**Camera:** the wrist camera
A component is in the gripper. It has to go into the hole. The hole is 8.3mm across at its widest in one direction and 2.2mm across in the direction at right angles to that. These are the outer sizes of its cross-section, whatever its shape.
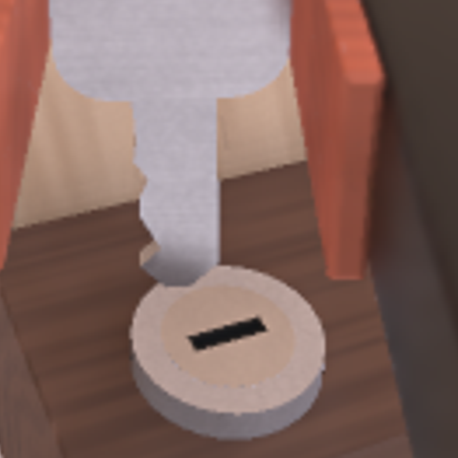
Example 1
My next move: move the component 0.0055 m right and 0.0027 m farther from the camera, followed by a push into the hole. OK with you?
No. Swing the component's tail end 3° right and 5° farther from the camera, pivoting on its tip. Turn it 21° counterclockwise, as seen from its tail end. Then make that move, and slide it straight in.

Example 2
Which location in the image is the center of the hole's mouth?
(227, 334)

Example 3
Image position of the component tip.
(177, 279)

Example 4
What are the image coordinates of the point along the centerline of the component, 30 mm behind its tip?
(170, 32)

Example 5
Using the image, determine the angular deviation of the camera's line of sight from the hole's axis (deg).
46°

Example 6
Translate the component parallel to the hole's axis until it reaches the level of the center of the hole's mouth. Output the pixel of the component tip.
(173, 349)
